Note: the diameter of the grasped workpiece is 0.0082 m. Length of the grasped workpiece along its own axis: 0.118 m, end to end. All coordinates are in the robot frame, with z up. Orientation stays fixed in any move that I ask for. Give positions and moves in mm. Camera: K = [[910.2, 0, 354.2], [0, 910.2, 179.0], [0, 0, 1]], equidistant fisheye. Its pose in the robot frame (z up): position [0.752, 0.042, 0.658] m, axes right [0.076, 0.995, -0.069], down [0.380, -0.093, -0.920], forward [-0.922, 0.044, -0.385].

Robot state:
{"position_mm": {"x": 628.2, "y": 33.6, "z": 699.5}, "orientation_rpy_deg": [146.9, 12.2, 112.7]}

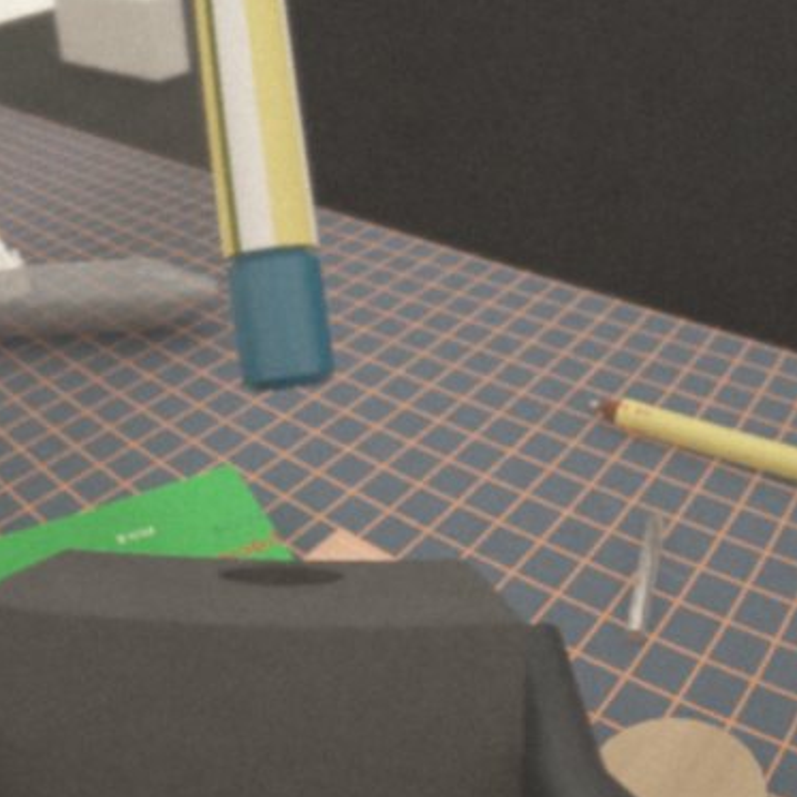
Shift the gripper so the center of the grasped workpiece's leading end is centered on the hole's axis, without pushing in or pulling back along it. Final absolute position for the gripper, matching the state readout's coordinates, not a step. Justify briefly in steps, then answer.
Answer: Now at {"x": 628.2, "y": 33.6, "z": 699.5}
Move by {"x": 3.9, "y": -0.3, "z": 3.0}
x: 628.2 + 3.9 = 632.1
y: 33.6 - 0.3 = 33.3
z: 699.5 + 3.0 = 702.5
So: {"x": 632.1, "y": 33.3, "z": 702.5}
